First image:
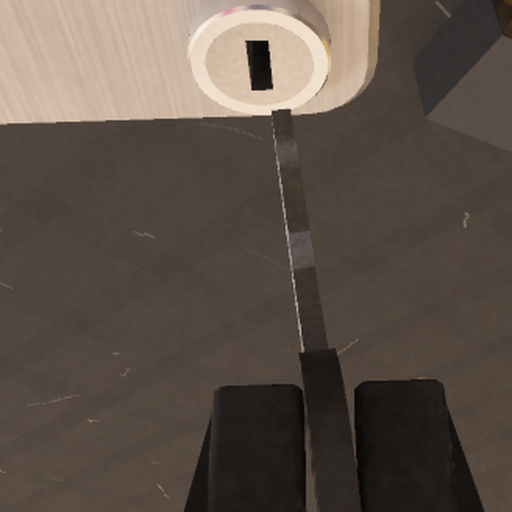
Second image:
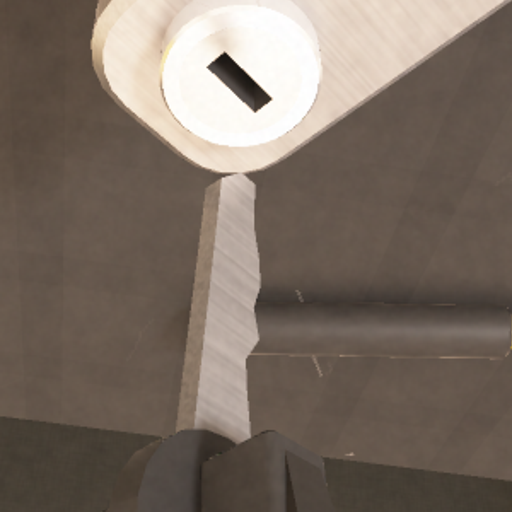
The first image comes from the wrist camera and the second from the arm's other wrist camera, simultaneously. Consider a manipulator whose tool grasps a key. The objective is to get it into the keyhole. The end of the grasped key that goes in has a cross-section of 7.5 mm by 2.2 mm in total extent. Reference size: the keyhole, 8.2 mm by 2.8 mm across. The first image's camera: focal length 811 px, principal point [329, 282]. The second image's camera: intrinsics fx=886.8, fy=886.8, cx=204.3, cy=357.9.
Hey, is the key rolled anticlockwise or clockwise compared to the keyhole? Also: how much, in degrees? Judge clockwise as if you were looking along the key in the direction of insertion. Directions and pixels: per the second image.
0°
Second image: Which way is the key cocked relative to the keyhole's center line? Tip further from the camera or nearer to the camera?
nearer
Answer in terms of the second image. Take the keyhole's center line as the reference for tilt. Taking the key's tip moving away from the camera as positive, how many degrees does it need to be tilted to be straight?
4°
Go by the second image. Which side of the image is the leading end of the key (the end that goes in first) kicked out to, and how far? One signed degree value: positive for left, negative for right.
-5°
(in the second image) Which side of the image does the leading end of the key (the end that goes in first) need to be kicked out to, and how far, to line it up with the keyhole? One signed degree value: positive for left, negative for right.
5°
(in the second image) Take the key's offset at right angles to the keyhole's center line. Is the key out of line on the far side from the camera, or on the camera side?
On the far side from the camera, 4.3 mm.
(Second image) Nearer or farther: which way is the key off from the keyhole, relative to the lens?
Farther
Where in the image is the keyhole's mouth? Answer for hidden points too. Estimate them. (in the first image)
[259, 65]
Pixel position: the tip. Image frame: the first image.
[281, 116]
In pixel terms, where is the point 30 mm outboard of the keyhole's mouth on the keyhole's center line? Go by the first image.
[255, 265]
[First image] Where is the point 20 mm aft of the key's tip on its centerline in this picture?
[301, 260]
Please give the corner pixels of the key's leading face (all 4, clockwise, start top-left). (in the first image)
[271, 110], [290, 108], [291, 122], [272, 124]
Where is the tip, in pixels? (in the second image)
[240, 183]
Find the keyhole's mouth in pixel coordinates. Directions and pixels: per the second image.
[240, 83]
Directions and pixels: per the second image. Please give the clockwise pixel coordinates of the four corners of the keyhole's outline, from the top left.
[205, 66], [224, 50], [273, 98], [254, 113]
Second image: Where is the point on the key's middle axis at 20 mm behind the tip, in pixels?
[226, 335]
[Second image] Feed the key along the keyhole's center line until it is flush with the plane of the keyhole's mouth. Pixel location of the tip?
[239, 115]
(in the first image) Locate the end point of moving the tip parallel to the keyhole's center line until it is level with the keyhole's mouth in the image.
[281, 45]
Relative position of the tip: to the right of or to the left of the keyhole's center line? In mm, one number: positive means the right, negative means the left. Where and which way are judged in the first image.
+2.7
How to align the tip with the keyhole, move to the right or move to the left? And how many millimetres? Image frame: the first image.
2.7 mm left
